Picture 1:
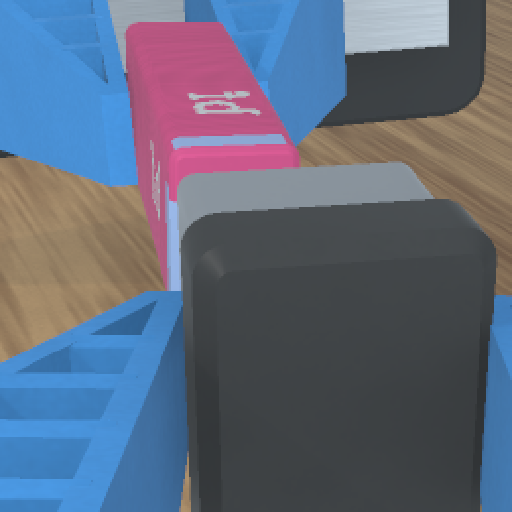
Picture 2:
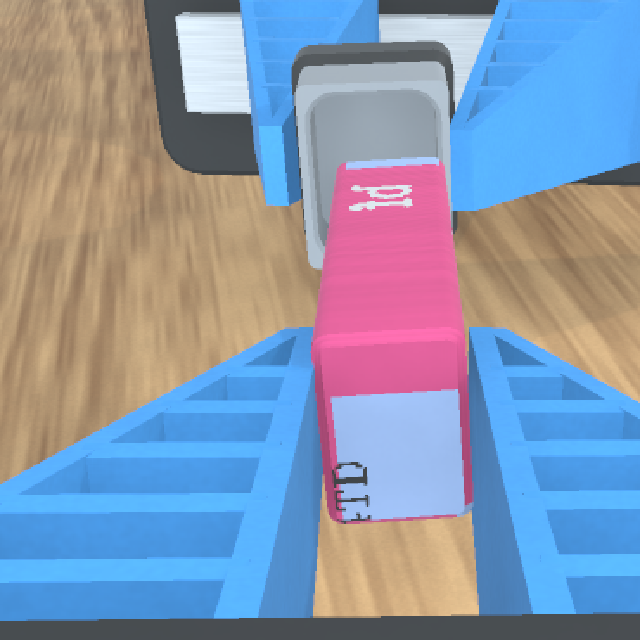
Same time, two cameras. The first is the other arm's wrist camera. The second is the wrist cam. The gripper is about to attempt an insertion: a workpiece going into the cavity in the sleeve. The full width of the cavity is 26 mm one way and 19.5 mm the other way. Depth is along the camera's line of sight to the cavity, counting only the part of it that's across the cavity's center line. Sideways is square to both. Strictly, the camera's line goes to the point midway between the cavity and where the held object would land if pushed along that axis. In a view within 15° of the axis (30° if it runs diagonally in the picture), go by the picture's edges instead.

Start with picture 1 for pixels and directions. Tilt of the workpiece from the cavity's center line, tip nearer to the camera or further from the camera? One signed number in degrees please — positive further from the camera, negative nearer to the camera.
0
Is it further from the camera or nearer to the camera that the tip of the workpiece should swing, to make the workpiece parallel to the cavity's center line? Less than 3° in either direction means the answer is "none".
none
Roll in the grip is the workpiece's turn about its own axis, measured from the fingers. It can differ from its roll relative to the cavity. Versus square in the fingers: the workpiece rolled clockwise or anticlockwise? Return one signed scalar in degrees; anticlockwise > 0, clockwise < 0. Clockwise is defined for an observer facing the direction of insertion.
4
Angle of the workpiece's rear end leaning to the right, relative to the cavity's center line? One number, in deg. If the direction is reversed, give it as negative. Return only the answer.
1
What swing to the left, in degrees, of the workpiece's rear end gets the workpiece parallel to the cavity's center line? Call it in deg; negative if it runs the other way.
1
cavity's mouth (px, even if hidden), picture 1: (297, 308)
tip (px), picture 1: (236, 236)
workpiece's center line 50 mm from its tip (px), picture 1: (185, 111)
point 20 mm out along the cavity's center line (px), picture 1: (263, 238)
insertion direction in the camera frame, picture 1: [0.24, 0.44, -0.87]
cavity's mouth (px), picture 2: (376, 177)
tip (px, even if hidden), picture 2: (394, 231)
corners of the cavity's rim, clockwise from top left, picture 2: (307, 97), (435, 92), (441, 252), (320, 258)
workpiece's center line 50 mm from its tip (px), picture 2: (394, 386)
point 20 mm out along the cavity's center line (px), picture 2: (375, 219)
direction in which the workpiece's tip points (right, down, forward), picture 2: [-0.05, -0.43, 0.90]
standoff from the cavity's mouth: 23.1 mm
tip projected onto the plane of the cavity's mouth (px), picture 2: (393, 181)
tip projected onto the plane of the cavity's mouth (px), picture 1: (271, 318)
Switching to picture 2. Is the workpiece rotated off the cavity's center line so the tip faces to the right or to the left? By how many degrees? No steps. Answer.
0°
